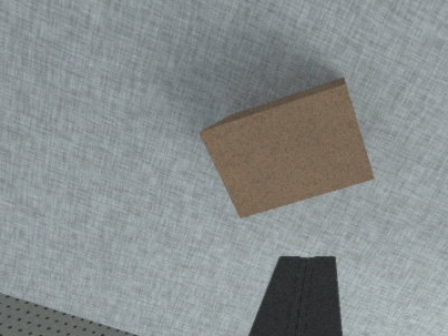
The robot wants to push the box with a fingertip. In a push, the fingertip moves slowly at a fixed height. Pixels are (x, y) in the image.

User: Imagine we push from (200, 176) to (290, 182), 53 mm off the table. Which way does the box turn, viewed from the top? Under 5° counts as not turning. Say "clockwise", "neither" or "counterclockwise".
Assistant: counterclockwise
